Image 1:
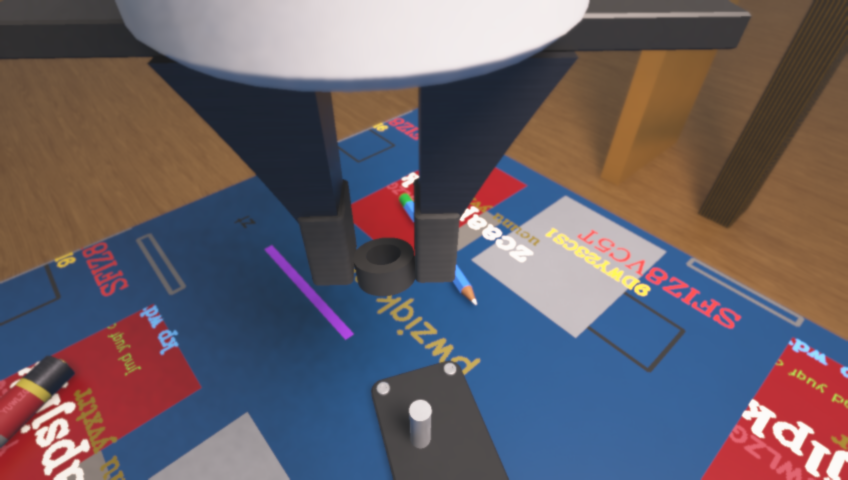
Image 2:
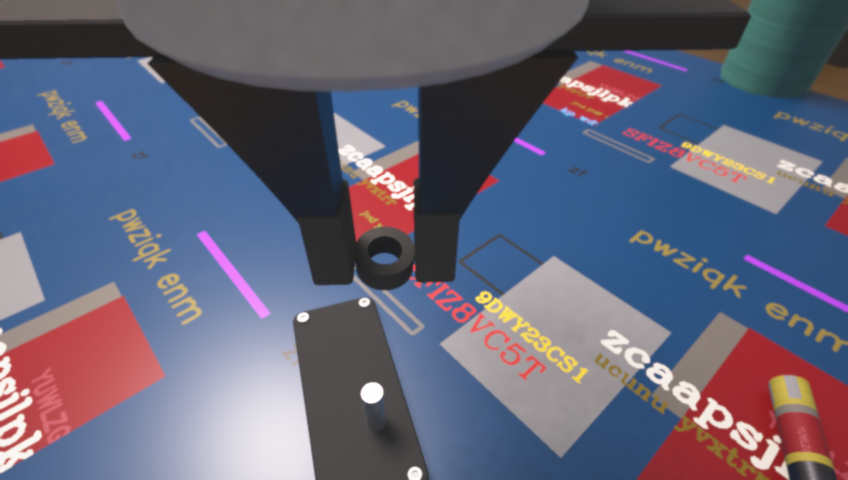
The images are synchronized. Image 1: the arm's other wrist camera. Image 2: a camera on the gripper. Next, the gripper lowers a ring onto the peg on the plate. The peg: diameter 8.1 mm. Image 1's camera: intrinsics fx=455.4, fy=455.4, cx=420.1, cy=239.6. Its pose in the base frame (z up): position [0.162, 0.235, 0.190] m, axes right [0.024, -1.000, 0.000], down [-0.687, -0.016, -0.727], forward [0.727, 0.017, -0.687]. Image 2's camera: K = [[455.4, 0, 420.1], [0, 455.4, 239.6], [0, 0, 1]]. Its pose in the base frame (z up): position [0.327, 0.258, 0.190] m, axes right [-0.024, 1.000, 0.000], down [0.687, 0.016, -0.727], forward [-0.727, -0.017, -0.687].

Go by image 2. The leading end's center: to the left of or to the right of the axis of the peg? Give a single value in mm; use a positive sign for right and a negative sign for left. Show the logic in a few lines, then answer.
Leading end at x=384, y=266, peg at x=372, y=392
Gap along the axis ≈ 71.6 mm
Pushed straight on, it lands at x=394, y=396
Its miss has a component of 22.3 px right
Scale that way ≈ 2.65 px/mm
Offset = 22.3 / 2.65 = 8.4 mm
Answer: 8.4
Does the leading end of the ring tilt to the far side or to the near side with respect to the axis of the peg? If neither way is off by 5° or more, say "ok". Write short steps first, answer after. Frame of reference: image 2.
If it were straight, the ring would be seen about 44° from end-on
It's seen about 34° from end-on
Its upper end leans 44 - 34 = 10° to the near side, so its leading end points to the far side
Answer: Far side
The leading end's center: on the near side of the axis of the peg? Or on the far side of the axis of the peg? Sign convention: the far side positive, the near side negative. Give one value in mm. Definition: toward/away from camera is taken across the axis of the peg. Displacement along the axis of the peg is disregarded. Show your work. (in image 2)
Image 2: leading end at x=384, y=266, peg at x=372, y=392
Image 1: leading end at x=386, y=277, peg at x=420, y=410
Let g be the gap along the axis, d the offset away from image 2's camera, and s the offset to the right in image 2
s ≈ 8.4 mm
In image 2 it looks 31.4 mm out along the axis: 0.48 g + 0.88 d - 0.04 s = 31.4
In image 1 it looks 32.9 mm out along the axis: 0.44 g - 0.89 d - 0.15 s = 32.9
Solving: g = 71.6 mm, d = -3.0 mm
Answer: -3.0
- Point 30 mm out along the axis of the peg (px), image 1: x=420, y=366
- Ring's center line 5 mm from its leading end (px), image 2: x=384, y=255
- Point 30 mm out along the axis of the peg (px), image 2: x=365, y=348
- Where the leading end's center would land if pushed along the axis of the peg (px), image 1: x=396, y=406
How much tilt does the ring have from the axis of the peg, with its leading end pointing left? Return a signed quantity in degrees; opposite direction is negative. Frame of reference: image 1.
-4
